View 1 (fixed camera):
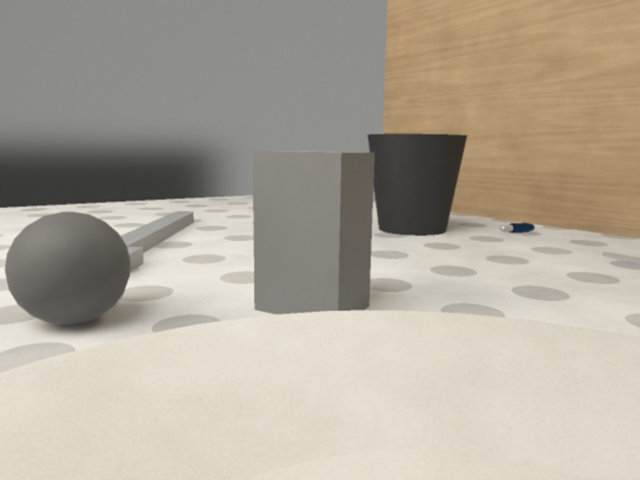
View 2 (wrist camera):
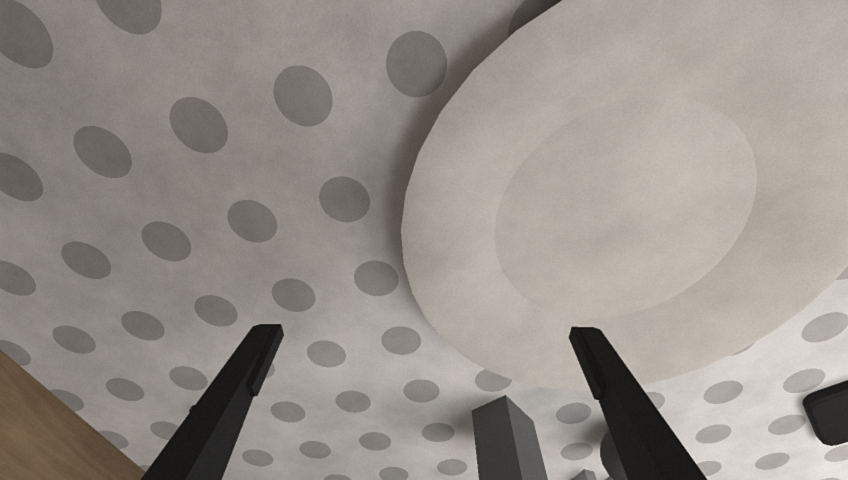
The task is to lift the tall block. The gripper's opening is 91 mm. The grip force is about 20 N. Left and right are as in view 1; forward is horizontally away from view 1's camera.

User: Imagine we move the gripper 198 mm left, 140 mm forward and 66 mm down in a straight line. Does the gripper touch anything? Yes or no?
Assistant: Yes
